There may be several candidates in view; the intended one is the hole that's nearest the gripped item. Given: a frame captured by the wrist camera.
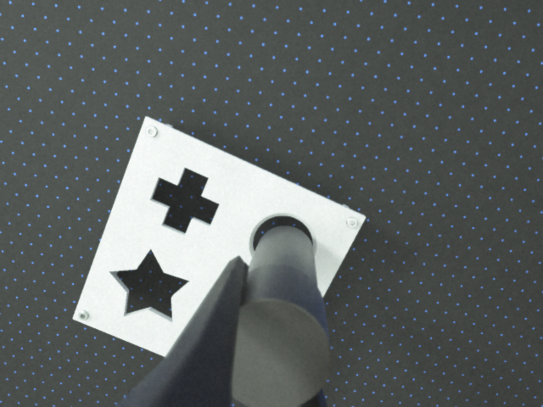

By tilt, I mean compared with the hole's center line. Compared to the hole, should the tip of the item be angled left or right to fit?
Left.
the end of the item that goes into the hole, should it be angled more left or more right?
left
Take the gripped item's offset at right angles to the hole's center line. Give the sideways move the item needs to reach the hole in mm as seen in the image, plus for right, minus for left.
-1.2 mm
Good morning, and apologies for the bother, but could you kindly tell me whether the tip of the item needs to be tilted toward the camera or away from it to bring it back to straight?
Toward
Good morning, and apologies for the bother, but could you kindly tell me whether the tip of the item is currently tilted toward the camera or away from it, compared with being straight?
Away
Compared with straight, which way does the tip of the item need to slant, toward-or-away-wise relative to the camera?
Toward the camera
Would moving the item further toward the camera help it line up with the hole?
Yes
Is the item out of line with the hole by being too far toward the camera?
No
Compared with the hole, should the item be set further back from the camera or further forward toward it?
Further forward
